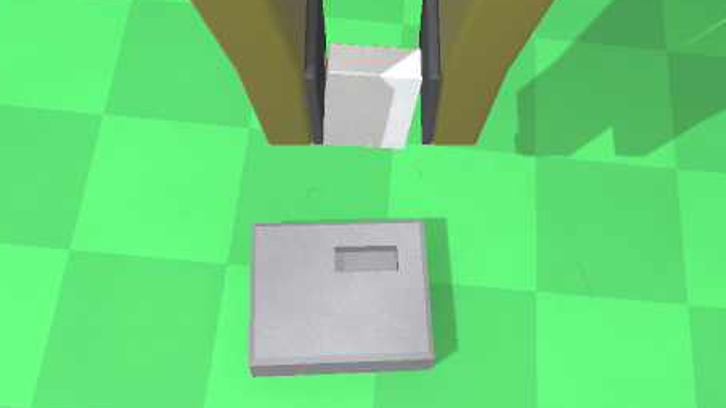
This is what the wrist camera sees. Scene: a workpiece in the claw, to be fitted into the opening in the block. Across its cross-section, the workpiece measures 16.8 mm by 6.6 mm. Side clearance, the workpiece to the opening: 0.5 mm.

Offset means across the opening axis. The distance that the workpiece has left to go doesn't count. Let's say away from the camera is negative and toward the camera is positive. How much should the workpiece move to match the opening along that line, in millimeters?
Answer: -1.7 mm

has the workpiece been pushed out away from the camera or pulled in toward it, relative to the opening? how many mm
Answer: pulled in toward the camera, 1.7 mm

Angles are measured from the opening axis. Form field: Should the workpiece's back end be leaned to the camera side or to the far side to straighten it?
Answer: The back end should be leaned 3° to the camera side.

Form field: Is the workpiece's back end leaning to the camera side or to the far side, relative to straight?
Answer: The back end leans 3° to the far side.

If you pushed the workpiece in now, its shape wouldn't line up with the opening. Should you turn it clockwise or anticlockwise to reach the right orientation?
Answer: Turn it anticlockwise.

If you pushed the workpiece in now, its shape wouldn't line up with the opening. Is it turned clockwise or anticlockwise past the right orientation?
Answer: It's turned clockwise past it.

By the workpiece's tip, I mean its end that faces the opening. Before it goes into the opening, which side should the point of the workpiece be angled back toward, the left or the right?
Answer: It should be angled back toward the right.

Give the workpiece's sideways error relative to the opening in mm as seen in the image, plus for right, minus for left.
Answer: -4.1 mm

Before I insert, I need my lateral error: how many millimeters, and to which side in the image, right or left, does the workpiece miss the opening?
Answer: 4.1 mm, left

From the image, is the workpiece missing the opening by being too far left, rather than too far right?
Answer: Yes
